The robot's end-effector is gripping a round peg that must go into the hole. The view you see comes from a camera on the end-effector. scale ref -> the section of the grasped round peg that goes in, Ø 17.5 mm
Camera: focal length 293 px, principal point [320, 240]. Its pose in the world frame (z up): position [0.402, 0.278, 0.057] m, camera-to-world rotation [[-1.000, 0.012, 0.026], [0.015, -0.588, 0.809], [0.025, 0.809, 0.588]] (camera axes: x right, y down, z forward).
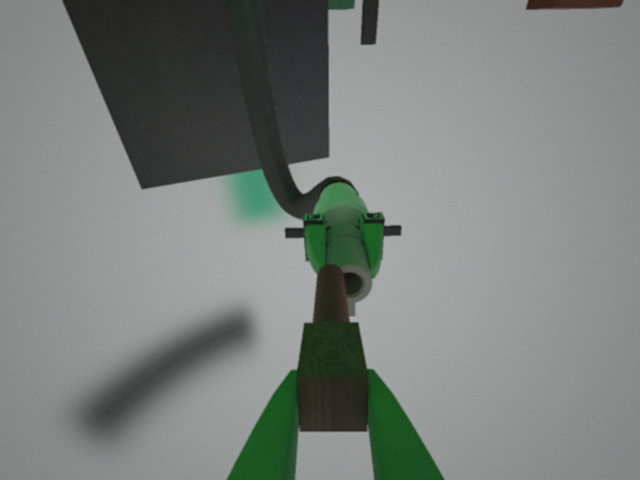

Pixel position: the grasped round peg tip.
[330, 276]

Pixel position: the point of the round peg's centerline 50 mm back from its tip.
[331, 315]

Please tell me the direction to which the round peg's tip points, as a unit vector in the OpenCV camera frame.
[0.03, -0.26, 0.96]

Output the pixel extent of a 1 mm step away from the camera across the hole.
1.3

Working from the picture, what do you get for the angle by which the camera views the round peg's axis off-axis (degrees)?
22°

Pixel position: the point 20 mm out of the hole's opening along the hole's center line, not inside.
[351, 303]

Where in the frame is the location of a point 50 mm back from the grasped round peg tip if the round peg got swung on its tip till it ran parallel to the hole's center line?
[331, 330]

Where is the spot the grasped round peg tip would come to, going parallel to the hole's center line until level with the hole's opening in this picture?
[330, 275]

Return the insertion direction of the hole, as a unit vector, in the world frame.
[0.00, 0.98, 0.19]

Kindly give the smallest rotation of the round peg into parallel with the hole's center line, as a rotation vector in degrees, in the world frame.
[-10, 0, 0]

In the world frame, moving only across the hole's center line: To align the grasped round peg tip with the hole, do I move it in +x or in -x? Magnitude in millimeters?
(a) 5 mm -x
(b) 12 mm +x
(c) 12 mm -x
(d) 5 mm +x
c

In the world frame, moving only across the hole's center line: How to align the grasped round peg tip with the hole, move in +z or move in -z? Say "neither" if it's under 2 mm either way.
+z

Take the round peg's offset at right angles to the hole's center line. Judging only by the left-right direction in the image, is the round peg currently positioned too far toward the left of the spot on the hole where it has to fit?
Yes

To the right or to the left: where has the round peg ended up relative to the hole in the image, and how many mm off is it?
To the left, 12 mm

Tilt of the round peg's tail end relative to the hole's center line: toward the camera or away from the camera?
toward

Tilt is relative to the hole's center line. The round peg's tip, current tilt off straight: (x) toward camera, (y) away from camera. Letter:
y

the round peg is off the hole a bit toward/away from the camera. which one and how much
toward, 9 mm

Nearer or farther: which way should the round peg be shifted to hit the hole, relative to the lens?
Farther
